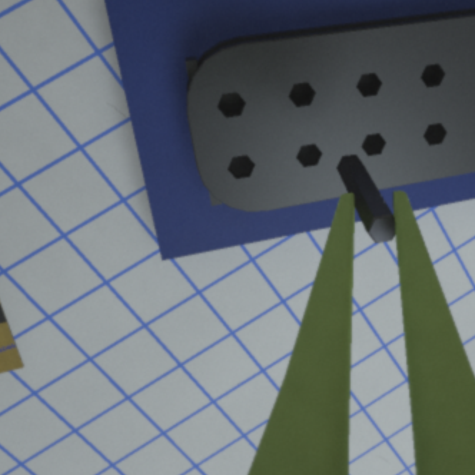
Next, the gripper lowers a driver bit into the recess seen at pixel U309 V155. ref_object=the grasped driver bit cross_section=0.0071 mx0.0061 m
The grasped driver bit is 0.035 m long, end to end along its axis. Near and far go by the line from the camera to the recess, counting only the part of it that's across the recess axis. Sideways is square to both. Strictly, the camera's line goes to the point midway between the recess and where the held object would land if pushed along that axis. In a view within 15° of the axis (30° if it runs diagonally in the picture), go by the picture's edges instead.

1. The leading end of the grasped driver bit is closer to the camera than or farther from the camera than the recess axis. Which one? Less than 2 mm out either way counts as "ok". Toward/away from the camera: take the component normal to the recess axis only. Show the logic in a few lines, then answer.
Tip at [349, 165], recess at [309, 155]
Gap along the axis ≈ 26.8 mm
Pushed straight in, it lands at [327, 132]
Its miss has a component of 10.9 px closer to the camera
Scale that way ≈ 3.15 px/mm
Offset = 10.9 / 3.15 = 3.5 mm
So: closer

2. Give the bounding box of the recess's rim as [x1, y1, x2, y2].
[296, 143, 321, 167]

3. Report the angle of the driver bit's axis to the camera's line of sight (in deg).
25

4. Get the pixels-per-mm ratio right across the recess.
3.4
